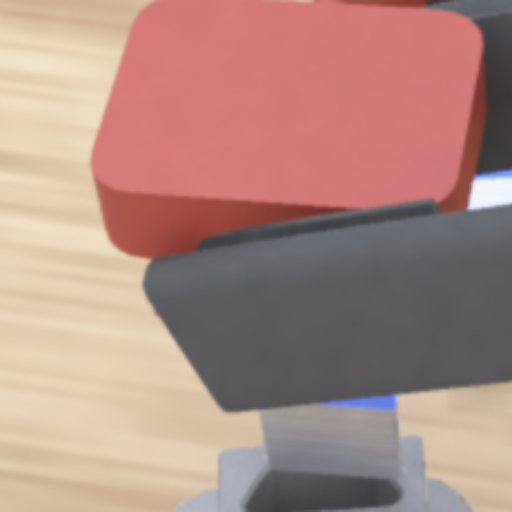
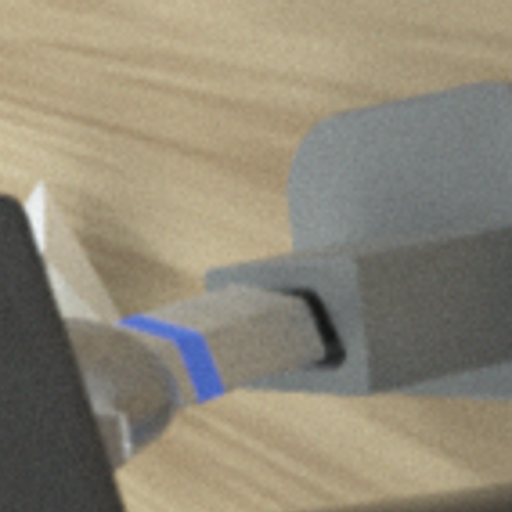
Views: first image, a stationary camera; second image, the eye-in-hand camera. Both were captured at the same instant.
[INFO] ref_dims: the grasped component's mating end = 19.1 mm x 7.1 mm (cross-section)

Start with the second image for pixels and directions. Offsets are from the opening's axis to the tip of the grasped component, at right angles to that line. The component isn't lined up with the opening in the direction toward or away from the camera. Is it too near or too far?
Too near

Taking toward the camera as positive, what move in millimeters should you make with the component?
-3.0 mm

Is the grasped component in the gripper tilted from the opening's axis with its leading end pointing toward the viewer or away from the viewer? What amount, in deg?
Toward, 1°

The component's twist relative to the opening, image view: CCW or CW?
CW

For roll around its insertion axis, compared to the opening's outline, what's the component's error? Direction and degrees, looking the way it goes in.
Clockwise 11°

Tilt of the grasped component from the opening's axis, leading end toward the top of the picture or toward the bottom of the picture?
Up

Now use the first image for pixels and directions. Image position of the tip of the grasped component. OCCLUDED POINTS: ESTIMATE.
(339, 455)

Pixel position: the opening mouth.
(321, 483)

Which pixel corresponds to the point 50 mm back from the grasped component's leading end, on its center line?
(305, 207)

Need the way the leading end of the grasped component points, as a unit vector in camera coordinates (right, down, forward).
[0.00, 0.63, 0.78]

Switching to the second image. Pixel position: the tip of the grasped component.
(271, 317)

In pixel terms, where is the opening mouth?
(279, 329)

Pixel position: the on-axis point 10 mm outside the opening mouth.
(215, 343)

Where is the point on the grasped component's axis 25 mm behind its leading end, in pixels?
(105, 373)

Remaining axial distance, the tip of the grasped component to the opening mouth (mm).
3.2 mm

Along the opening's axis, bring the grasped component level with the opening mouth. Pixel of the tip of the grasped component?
(292, 312)

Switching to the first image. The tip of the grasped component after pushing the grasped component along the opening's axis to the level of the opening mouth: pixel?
(341, 471)

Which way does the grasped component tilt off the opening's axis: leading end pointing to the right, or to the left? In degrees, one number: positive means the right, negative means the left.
+1
